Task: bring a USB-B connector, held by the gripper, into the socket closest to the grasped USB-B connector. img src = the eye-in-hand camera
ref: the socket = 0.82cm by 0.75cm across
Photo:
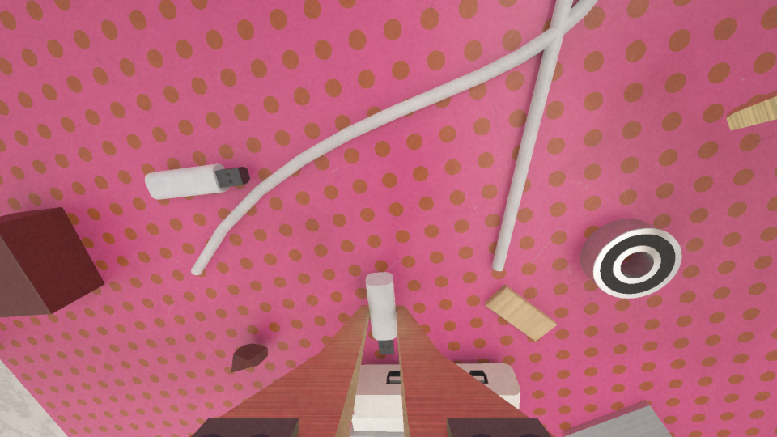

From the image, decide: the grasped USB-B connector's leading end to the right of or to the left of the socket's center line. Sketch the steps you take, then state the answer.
Tip at (387, 349), socket at (395, 377)
Gap along the axis ≈ 17.4 mm
Pushed straight in, it lands at (390, 372)
Its miss has a component of 4.1 px left
Scale that way ≈ 1.76 px/mm
Offset = 4.1 / 1.76 = 2.3 mm
Final answer: left
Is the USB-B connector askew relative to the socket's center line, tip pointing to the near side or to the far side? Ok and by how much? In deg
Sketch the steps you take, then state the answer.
If it were straight, the USB-B connector would be seen about 46° from end-on
It's seen about 42° from end-on
Its tail end leans 46 - 42 = 4° to the near side, so its tip points to the far side
Final answer: 4° to the far side
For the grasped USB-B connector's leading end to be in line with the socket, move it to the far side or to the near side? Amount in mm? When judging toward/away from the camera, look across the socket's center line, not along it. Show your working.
Tip at (387, 349), socket at (395, 377)
Gap along the axis ≈ 17.4 mm
Pushed straight in, it lands at (390, 372)
Its miss has a component of 5.5 px to the far side
Scale that way ≈ 1.5 px/mm
Offset = 5.5 / 1.5 = 3.7 mm
Final answer: 3.7 mm to the near side
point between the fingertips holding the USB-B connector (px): (383, 308)
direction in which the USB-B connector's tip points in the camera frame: [0.08, 0.91, 0.41]
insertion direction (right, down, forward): [0.11, 0.93, 0.34]
